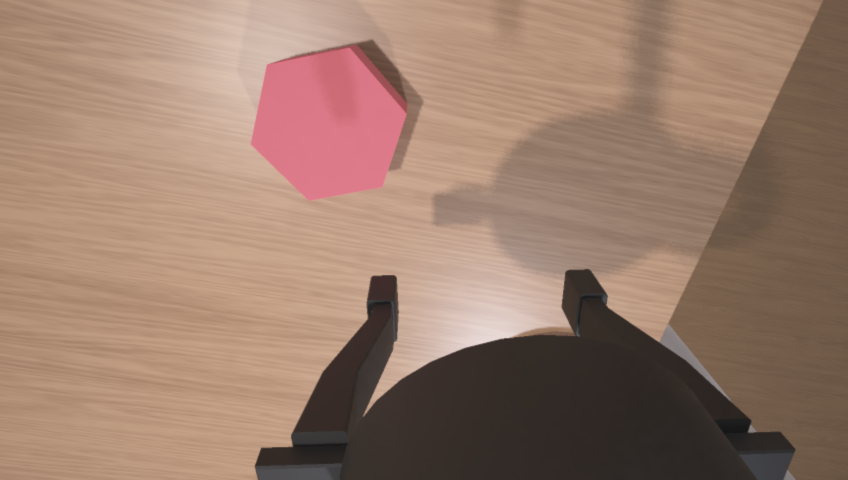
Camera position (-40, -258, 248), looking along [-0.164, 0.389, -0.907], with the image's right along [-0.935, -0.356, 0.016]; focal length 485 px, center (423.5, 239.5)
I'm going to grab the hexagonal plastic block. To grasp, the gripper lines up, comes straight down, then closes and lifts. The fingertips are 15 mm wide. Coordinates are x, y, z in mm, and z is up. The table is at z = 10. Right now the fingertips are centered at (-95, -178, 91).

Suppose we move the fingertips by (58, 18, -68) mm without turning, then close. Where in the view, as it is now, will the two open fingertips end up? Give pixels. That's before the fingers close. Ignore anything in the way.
(279, 216) and (404, 212)

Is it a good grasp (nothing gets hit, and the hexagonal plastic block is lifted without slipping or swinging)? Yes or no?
No
